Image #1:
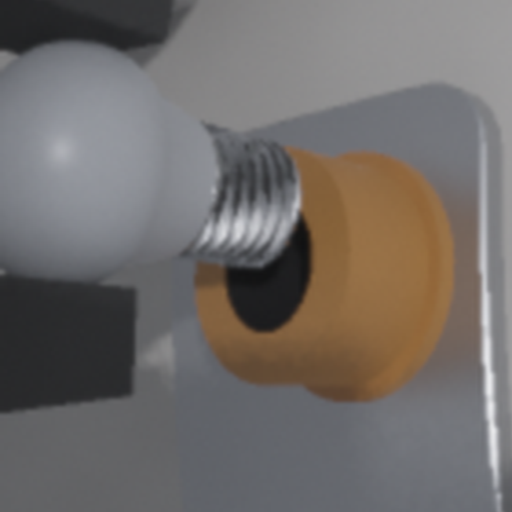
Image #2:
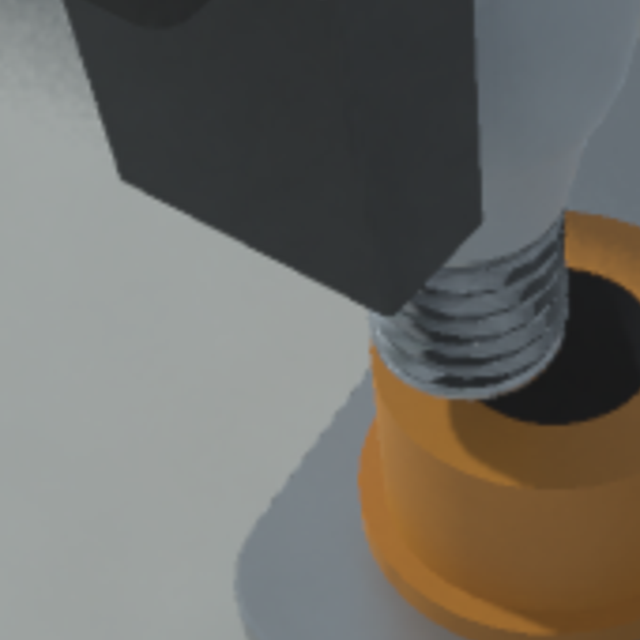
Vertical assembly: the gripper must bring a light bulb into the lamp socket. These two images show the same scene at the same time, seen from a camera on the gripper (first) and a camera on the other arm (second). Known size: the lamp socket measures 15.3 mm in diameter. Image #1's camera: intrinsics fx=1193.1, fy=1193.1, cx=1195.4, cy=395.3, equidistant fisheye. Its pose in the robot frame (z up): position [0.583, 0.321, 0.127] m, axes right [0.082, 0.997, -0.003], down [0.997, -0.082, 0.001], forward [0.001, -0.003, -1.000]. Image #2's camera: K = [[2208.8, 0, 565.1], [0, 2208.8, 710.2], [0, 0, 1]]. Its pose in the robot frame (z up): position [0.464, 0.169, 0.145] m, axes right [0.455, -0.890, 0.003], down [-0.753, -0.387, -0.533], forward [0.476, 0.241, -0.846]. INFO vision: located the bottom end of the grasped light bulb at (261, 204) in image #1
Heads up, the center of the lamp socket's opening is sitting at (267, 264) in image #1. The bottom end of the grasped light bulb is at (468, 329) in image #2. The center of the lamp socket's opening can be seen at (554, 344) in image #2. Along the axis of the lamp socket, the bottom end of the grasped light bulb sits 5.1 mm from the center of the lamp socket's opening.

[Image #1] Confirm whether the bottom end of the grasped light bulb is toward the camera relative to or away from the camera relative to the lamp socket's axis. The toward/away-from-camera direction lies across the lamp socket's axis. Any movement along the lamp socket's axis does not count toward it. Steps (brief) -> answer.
Image #1: leading end at (261, 204), lamp socket at (267, 264)
Image #2: leading end at (468, 329), lamp socket at (554, 344)
Let g be the gap along the axis, d the offset away from image #1's camera, and s the offset downward in image #1
s ≈ -6.4 mm
In image #1 it looks 1.8 mm out along the axis: 0.71 g + 0.7 d + 0.02 s = 1.8
In image #2 it looks 1.0 mm out along the axis: 0.66 g - 0.5 d + 0.56 s = 1.0
Solving: g = 5.1 mm, d = -2.4 mm
Answer: toward
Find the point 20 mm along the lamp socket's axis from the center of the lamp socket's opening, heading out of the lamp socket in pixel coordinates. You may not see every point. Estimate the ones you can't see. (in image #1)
(142, 247)
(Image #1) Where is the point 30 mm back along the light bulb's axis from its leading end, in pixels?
(55, 163)
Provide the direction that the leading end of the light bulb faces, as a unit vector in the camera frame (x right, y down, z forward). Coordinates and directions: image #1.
[0.00, 0.00, 1.00]
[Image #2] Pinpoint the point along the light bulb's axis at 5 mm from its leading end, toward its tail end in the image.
(466, 280)
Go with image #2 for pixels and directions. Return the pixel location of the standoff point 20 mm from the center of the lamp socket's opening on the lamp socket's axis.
(553, 137)
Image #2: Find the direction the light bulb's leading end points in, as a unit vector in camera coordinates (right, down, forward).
[0.00, 0.53, 0.85]
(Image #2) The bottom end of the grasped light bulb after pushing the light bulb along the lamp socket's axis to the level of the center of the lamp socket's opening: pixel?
(470, 377)
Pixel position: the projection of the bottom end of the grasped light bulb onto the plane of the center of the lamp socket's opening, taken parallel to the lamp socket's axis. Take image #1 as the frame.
(290, 210)
